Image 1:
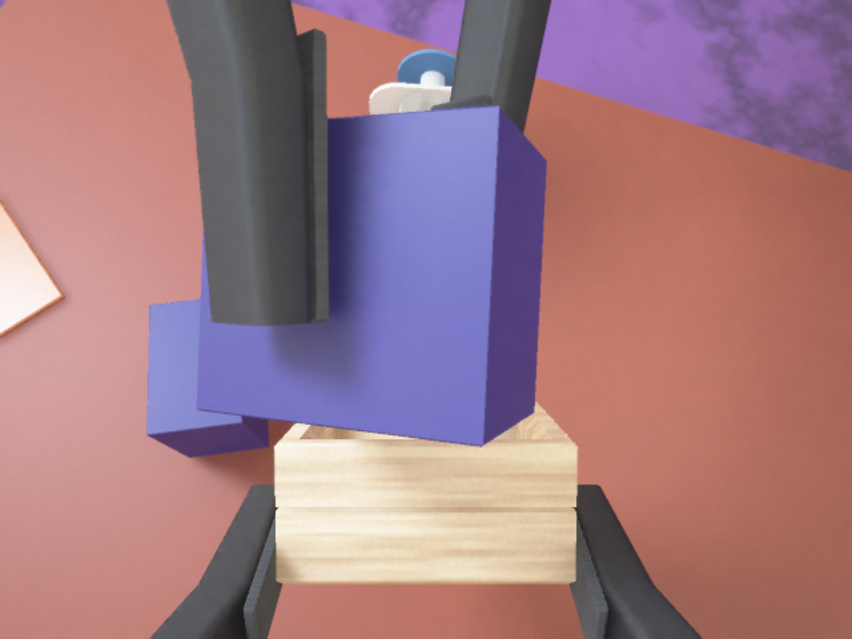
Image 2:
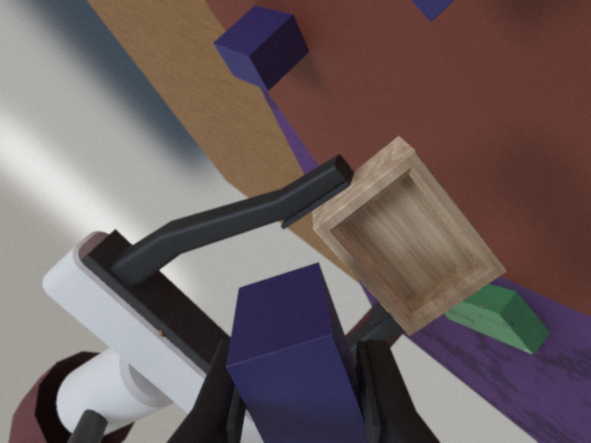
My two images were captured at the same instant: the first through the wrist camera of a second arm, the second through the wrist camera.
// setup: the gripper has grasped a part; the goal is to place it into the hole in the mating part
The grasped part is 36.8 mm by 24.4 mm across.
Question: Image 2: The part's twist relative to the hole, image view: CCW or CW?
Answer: CW

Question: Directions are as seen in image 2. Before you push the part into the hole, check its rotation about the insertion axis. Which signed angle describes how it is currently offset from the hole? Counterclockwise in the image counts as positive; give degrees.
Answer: -22°

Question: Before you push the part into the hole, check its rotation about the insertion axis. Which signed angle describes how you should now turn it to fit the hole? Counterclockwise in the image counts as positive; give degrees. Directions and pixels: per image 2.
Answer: +22°

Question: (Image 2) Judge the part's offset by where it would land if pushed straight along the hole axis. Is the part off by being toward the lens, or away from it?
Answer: Away from the lens, 12 mm.

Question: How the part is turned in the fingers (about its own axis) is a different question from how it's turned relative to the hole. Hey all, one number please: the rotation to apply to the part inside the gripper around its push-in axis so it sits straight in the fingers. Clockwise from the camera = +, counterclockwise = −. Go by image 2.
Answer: 18°

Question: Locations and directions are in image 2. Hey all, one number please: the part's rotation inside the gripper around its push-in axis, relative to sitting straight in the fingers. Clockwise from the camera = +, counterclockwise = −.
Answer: -18°

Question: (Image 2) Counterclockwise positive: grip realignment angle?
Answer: -18°

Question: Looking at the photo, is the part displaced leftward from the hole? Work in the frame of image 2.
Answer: Yes

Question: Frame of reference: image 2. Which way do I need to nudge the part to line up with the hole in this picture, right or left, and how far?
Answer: Right, 38 mm

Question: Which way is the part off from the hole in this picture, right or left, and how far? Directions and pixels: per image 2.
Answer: Left, 38 mm

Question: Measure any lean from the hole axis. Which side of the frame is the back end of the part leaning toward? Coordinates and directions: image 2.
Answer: Right

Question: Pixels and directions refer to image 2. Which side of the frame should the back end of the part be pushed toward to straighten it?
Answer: Left

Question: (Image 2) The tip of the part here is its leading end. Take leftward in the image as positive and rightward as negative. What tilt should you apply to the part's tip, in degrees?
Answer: -3°
